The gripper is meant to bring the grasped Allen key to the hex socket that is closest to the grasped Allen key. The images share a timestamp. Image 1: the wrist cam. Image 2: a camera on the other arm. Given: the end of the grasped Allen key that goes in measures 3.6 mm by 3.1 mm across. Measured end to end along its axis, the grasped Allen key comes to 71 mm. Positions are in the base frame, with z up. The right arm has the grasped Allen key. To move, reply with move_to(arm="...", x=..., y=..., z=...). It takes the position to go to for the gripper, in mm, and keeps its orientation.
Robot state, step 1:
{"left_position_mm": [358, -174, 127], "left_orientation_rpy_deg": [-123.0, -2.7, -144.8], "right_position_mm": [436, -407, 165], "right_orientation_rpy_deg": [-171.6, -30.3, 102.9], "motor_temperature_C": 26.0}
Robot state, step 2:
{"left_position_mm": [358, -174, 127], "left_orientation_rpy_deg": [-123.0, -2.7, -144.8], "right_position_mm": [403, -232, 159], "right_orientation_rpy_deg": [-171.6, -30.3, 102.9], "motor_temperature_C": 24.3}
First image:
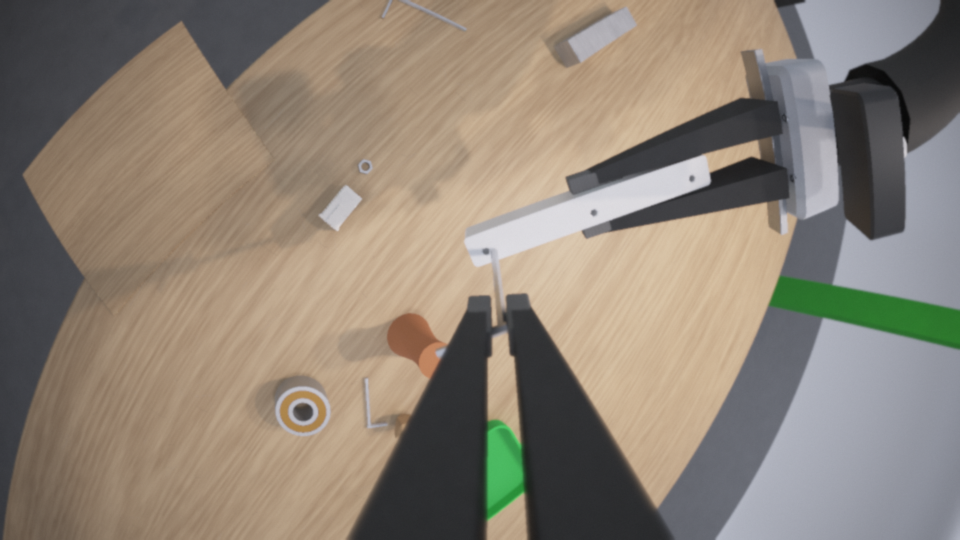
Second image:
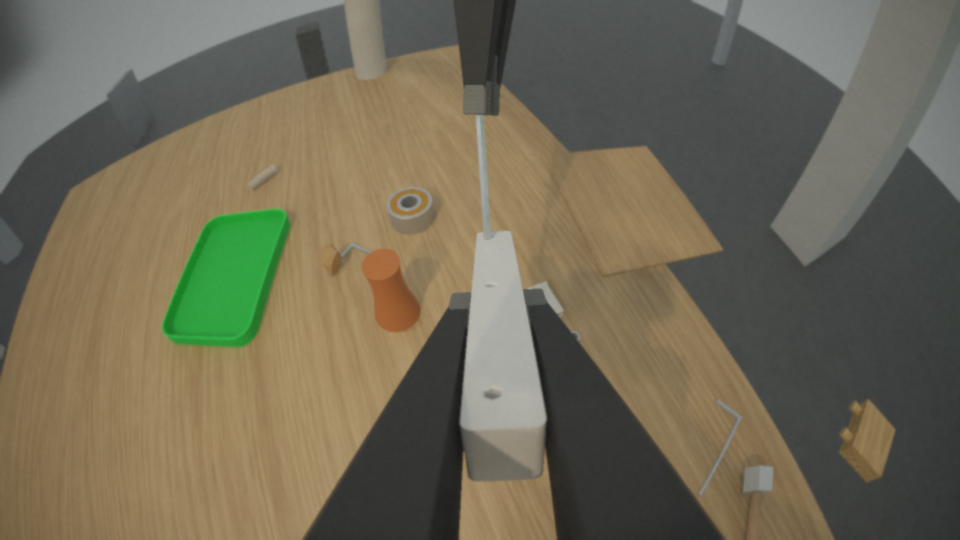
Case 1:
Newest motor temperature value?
24.3 C
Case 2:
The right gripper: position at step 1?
[436, -407, 165]
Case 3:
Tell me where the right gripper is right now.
[403, -232, 159]
